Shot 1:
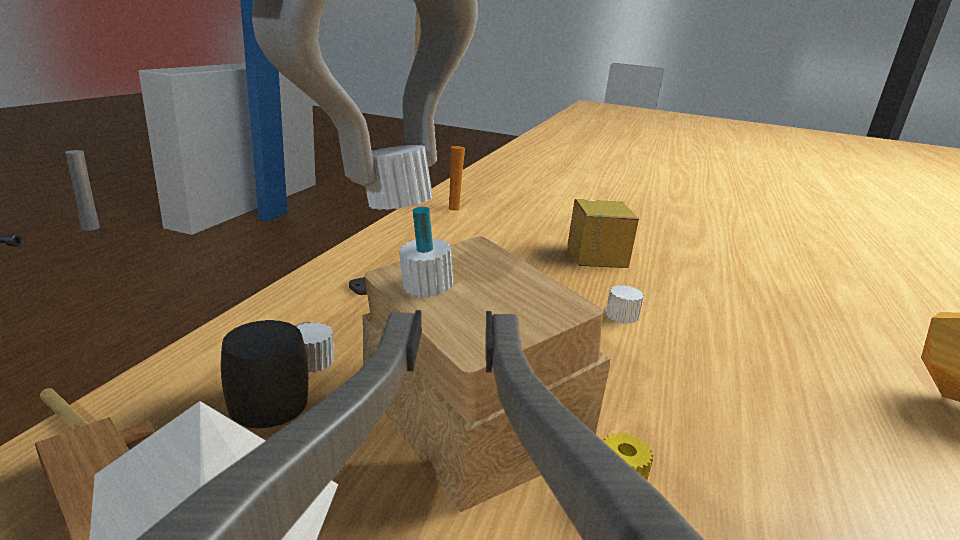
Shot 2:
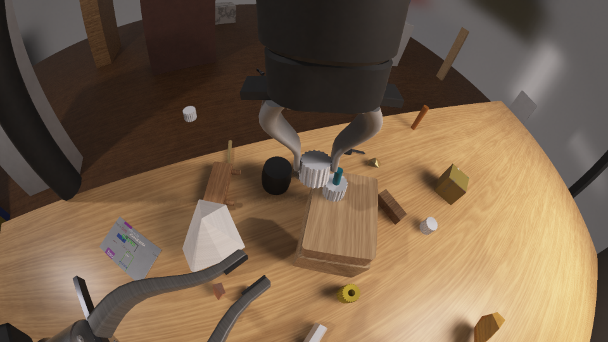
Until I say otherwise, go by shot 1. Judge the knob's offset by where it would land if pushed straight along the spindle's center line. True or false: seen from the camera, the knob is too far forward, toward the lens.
True
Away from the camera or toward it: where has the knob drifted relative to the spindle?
Toward it
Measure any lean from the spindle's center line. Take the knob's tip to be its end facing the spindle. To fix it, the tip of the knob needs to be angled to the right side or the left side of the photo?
It needs to be angled to the left side.
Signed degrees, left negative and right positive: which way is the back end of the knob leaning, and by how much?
-4°
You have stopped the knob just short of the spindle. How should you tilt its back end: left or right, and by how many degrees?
Right, 4°
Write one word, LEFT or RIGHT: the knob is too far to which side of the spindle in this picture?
LEFT
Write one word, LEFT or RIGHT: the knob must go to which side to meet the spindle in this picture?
RIGHT
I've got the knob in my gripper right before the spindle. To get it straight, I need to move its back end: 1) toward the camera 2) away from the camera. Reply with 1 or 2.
1
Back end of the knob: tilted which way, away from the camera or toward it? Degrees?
Away from the camera, 9°
